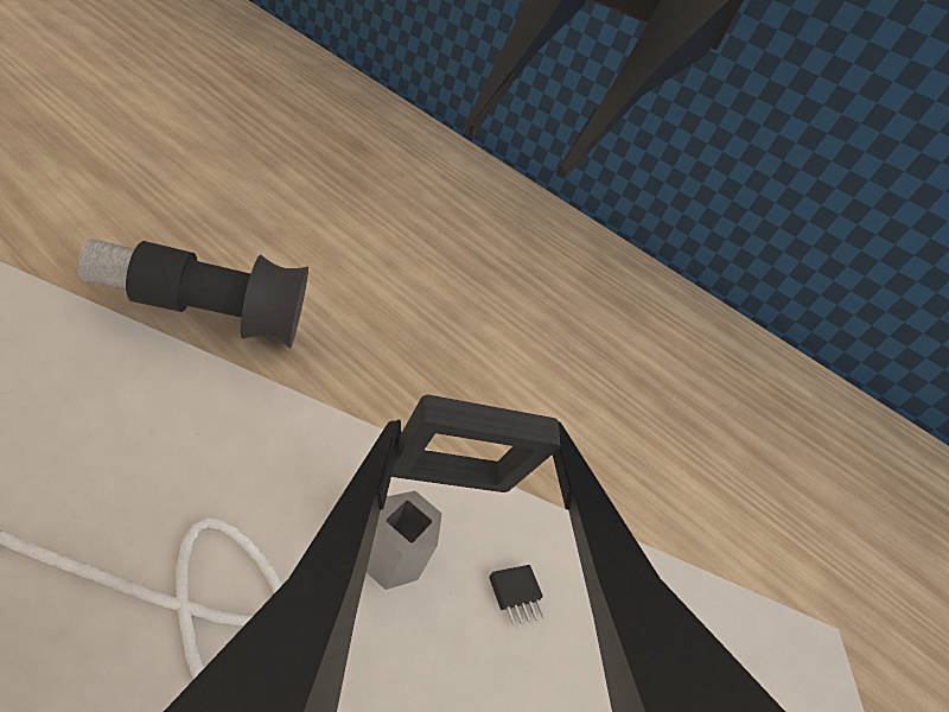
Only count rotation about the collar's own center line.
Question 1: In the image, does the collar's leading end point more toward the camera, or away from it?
away
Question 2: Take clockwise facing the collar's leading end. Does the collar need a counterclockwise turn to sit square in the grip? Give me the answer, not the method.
no
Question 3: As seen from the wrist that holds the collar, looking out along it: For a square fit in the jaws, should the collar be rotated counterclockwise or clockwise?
counterclockwise
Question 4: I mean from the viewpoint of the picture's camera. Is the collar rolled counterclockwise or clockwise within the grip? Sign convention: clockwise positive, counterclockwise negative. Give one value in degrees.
20
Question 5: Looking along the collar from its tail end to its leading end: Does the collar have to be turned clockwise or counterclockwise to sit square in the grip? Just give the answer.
counterclockwise
